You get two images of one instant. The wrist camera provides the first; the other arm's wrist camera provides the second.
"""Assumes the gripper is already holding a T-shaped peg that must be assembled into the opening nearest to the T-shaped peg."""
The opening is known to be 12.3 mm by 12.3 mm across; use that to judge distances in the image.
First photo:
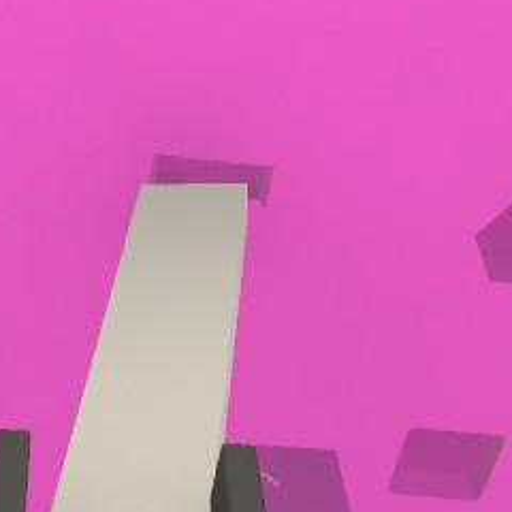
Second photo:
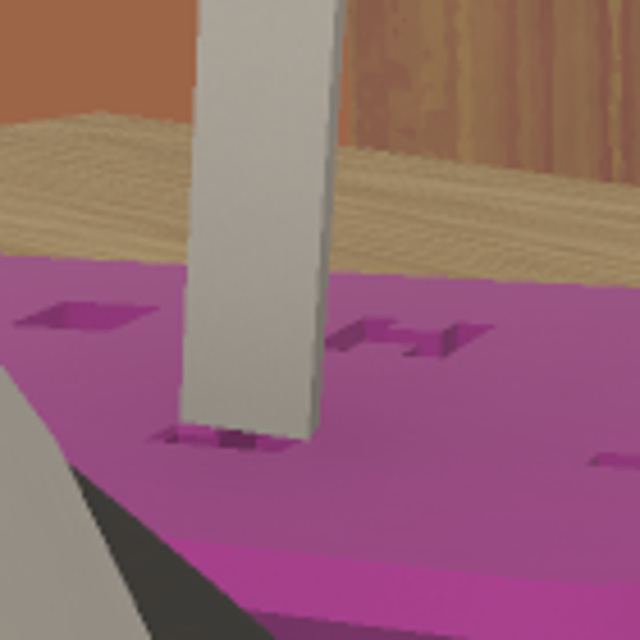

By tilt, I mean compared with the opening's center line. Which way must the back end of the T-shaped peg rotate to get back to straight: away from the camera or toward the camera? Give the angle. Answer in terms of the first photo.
Away from the camera, 4°

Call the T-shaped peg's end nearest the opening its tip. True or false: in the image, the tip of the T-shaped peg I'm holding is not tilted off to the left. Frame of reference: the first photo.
True

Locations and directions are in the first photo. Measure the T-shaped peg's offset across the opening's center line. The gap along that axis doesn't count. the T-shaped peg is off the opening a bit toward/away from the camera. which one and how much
away, 1.7 mm

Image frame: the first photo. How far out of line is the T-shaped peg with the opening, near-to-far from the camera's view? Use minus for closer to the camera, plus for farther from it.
+1.7 mm

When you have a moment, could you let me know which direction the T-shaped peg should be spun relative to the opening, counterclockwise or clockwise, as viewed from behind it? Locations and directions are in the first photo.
Clockwise

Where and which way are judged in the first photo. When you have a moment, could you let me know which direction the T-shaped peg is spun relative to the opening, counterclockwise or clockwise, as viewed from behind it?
Counterclockwise

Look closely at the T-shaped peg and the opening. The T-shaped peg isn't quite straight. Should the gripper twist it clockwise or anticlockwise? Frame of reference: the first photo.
clockwise

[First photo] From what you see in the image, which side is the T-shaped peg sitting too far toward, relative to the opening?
The left
